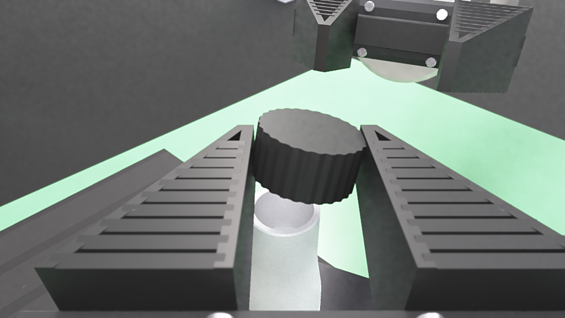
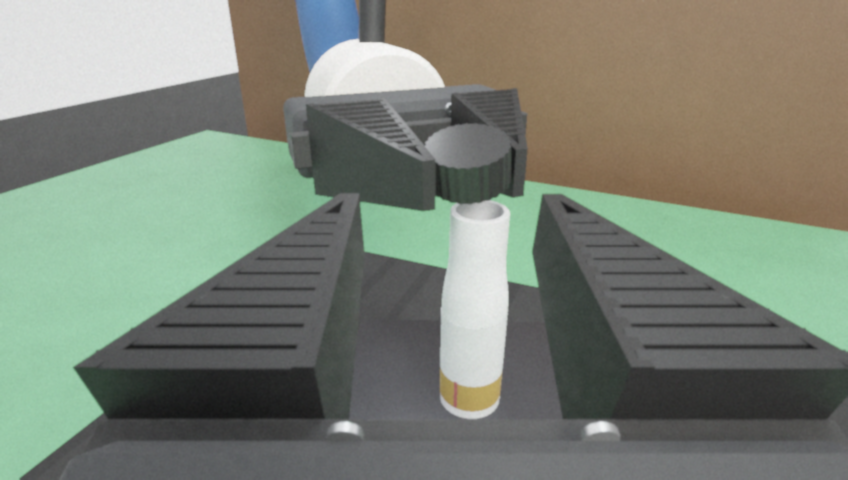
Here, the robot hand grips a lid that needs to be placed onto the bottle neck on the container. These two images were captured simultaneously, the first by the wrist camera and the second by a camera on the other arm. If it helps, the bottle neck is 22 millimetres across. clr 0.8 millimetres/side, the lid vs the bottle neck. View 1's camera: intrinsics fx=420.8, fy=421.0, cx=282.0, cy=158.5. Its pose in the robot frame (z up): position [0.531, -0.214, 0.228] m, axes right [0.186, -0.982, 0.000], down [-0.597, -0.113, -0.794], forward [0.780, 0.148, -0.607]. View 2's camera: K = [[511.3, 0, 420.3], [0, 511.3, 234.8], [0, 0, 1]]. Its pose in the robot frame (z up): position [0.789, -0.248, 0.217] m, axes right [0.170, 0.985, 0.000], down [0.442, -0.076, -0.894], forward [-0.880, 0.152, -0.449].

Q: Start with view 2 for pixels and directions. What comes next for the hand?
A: Tilt the lid's upper end 4° to the right and 14° further from the camera, pivoting on its leading end. Move the lid 4.5 mm to the right and 2.3 mm further from the camera. Then push it straight on.
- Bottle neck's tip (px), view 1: [284, 207]
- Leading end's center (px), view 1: [302, 175]
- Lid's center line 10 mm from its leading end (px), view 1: [309, 143]
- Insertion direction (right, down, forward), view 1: [0.00, 0.79, 0.61]
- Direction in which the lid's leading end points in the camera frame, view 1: [-0.18, 0.88, 0.44]
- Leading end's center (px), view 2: [468, 179]
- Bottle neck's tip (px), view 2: [479, 210]
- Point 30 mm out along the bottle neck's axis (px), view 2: [484, 130]
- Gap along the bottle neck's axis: 12.7 mm
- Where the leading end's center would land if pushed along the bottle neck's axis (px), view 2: [467, 212]
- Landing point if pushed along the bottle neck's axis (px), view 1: [301, 208]
